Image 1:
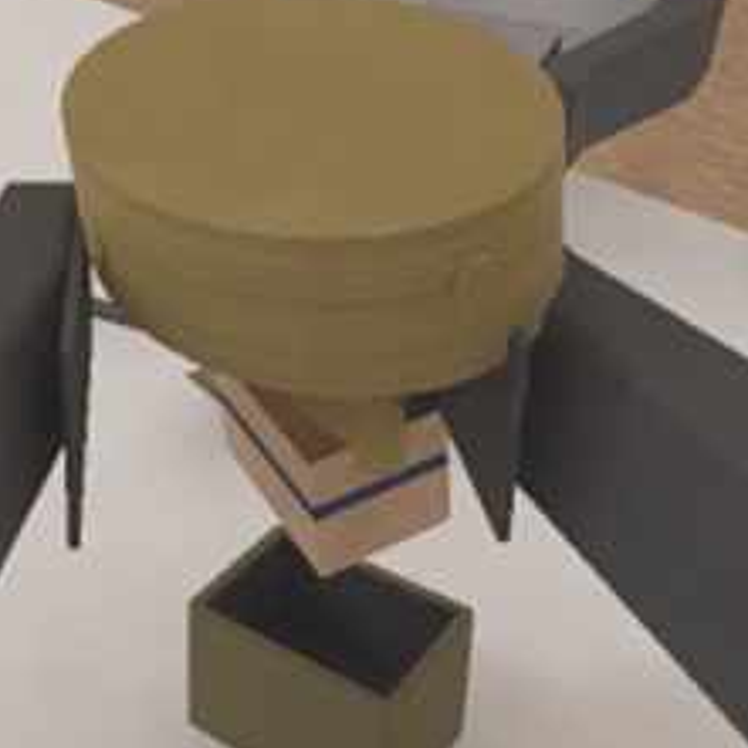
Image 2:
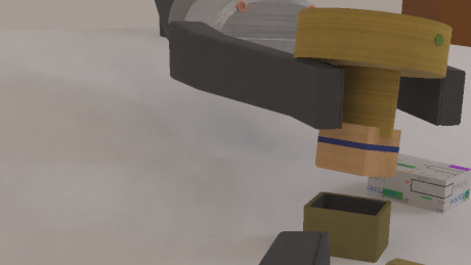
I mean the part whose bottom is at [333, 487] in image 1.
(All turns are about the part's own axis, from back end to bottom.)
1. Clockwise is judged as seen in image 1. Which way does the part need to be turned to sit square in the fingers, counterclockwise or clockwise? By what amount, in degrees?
clockwise, 21.6 degrees
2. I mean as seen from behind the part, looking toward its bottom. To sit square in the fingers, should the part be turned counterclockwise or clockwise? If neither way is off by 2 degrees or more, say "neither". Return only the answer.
clockwise
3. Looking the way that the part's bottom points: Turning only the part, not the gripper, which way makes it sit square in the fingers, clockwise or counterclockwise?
clockwise
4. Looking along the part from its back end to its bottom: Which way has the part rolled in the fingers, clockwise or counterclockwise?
counterclockwise
